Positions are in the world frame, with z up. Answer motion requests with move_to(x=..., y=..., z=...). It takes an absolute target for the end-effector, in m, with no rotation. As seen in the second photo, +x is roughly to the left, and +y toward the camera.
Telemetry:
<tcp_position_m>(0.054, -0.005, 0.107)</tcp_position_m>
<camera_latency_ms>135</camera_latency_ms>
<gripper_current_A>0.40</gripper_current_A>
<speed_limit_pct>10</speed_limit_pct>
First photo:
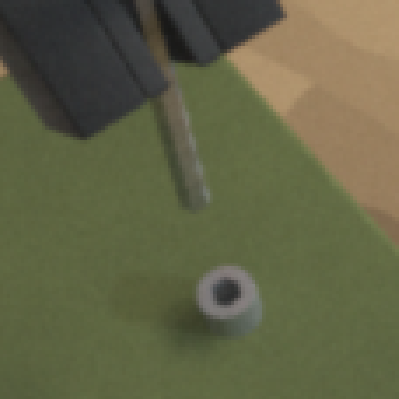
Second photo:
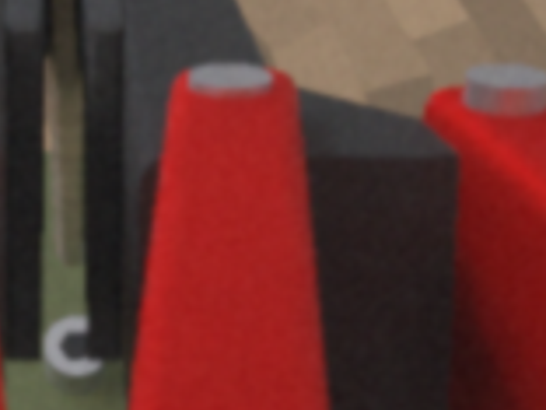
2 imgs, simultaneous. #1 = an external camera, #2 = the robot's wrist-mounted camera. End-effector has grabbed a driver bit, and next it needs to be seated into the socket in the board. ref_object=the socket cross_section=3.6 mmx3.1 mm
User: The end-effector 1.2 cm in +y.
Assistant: move_to(x=0.054, y=0.007, z=0.107)
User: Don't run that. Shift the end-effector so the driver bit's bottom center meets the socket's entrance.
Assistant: move_to(x=0.054, y=-0.005, z=0.088)
